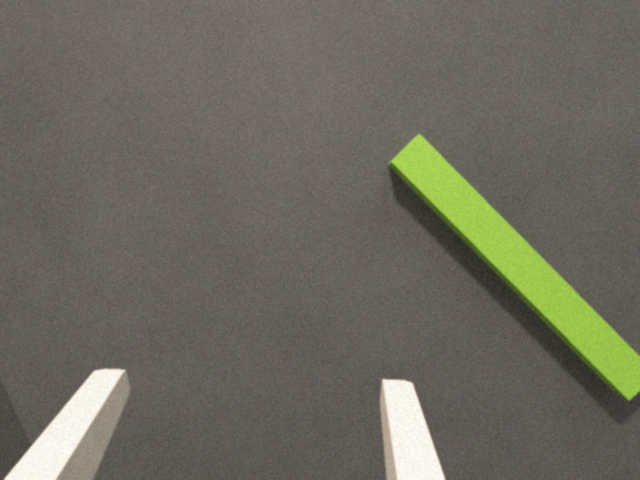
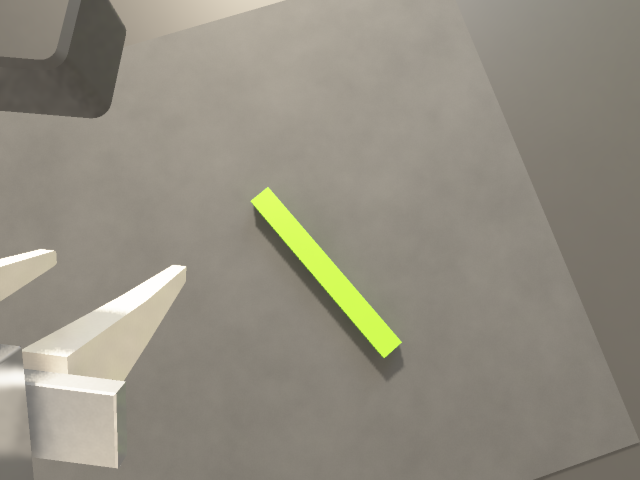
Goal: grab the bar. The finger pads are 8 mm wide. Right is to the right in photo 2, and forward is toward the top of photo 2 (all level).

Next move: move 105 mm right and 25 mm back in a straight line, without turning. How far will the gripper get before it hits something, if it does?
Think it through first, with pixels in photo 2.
Path of the gripper's tip: [115, 264] to [318, 312]
Height above the table: 115 mm to 115 mm
Nothing is in the way.
Answer: All the way
